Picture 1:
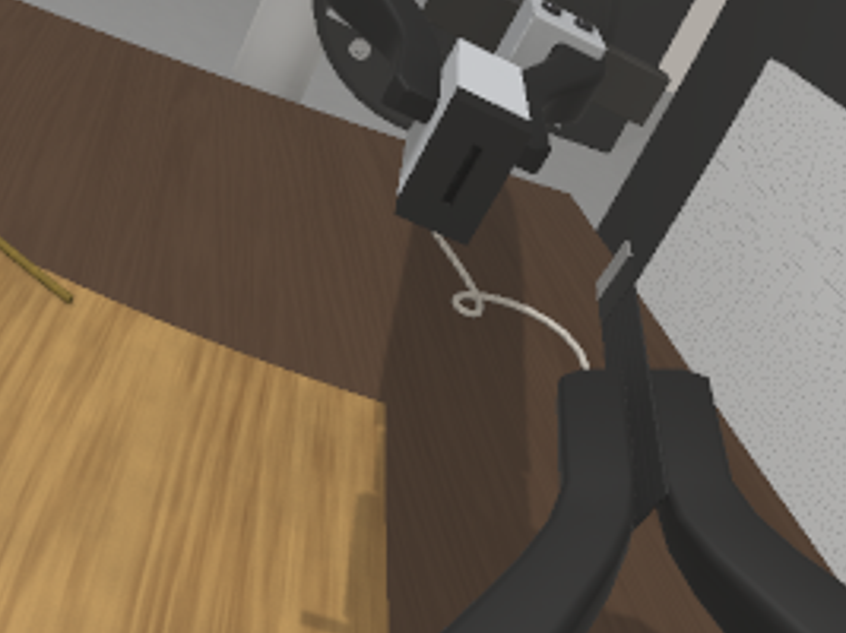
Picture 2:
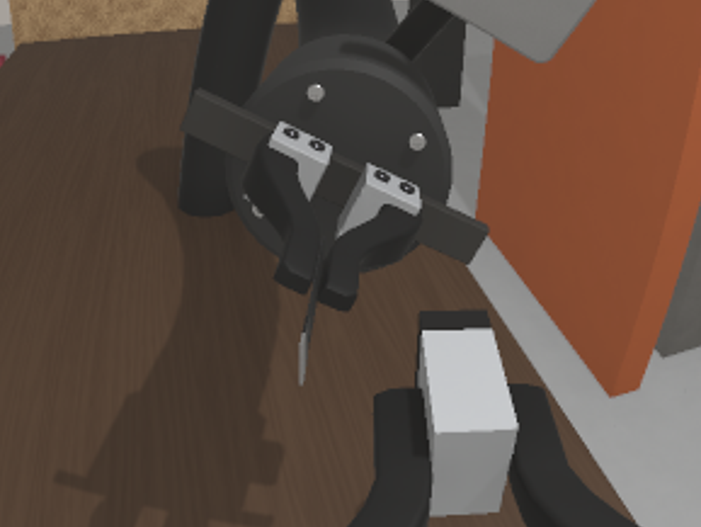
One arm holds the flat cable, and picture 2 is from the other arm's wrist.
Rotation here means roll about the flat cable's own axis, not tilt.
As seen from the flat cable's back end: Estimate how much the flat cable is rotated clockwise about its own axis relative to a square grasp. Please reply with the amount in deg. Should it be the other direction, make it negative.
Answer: 24

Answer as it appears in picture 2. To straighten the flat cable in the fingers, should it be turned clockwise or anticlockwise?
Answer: clockwise

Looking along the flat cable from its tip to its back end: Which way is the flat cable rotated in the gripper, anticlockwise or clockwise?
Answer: anticlockwise

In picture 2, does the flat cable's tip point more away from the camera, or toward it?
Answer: toward
